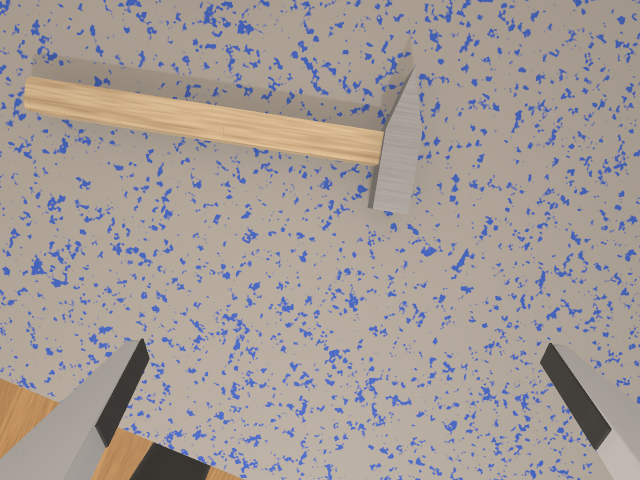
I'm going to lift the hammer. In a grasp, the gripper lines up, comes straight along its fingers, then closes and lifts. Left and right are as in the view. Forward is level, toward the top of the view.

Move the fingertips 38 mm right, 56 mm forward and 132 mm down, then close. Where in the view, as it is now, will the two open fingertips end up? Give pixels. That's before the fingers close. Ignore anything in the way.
(300, 170) and (479, 173)

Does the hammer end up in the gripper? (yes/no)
yes
